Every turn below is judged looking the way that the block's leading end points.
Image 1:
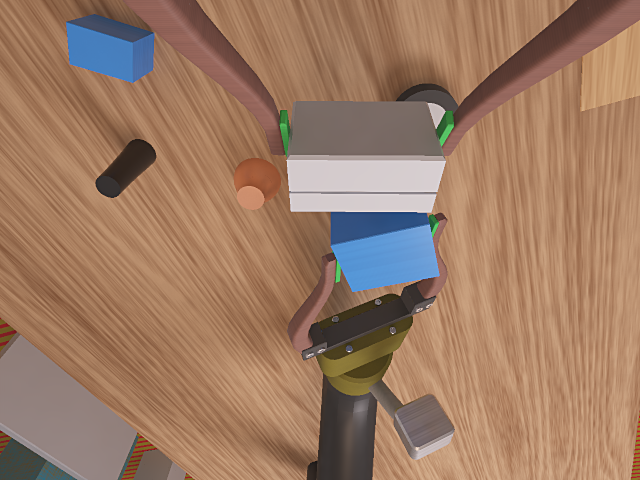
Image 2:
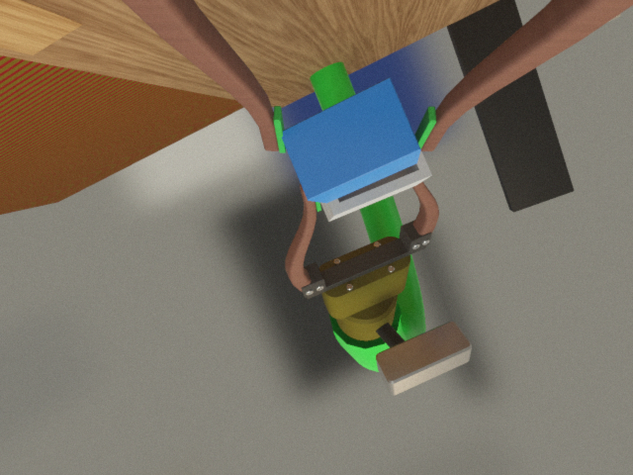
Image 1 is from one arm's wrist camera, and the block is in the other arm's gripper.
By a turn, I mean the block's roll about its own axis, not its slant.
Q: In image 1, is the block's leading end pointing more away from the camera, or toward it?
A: toward
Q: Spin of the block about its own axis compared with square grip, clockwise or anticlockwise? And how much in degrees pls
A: 23 deg anticlockwise
